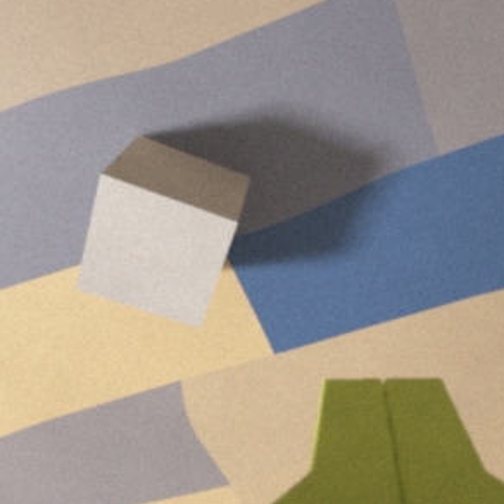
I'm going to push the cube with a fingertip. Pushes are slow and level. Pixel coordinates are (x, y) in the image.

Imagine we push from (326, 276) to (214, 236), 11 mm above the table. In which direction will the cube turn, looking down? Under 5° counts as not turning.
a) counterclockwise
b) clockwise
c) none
c
